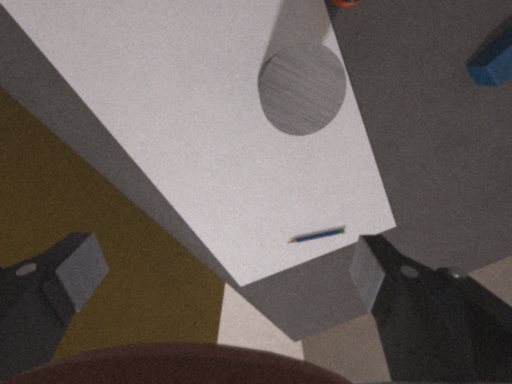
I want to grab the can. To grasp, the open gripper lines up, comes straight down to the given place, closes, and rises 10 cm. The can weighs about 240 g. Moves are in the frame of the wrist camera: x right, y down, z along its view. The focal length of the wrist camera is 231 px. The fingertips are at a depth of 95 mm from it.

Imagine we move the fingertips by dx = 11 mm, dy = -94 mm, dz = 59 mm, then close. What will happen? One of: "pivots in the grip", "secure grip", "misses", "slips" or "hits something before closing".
hits something before closing

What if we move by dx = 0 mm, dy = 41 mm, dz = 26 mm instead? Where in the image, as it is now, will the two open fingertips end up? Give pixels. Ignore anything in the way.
(135, 318) and (332, 319)

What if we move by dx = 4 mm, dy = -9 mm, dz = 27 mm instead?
(143, 221) and (339, 222)
